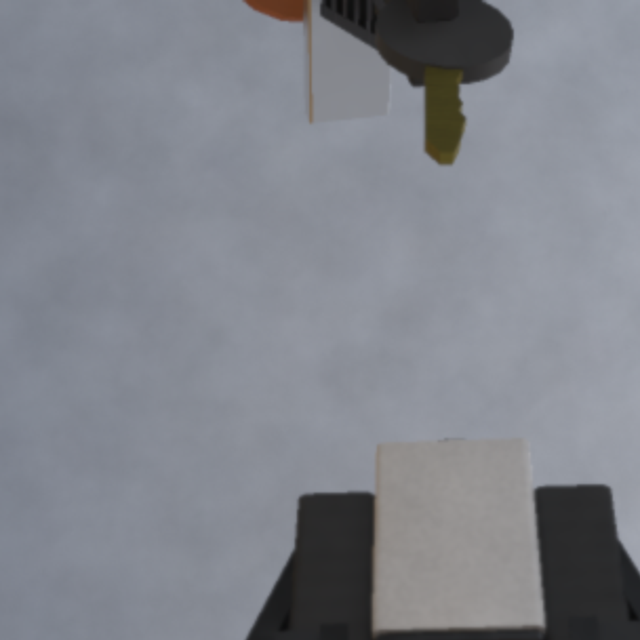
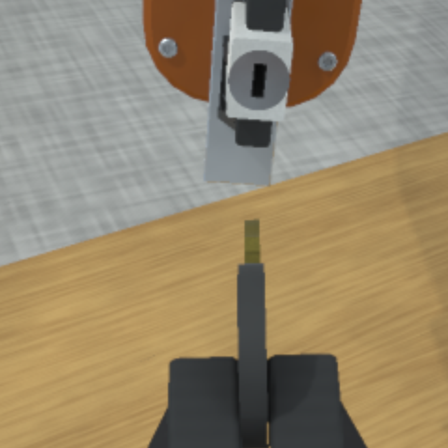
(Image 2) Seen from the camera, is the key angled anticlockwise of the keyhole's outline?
Yes
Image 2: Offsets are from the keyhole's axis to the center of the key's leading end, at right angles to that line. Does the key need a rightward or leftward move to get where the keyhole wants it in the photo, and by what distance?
Rightward, 2 mm
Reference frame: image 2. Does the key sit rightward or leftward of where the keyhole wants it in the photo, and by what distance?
Leftward, 2 mm
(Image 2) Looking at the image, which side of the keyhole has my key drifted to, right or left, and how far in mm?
Left, 2 mm
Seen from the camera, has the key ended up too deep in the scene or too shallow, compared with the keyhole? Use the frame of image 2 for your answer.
Too shallow
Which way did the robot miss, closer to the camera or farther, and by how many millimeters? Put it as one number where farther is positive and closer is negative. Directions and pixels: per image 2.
-1 mm
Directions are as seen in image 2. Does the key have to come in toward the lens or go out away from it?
out
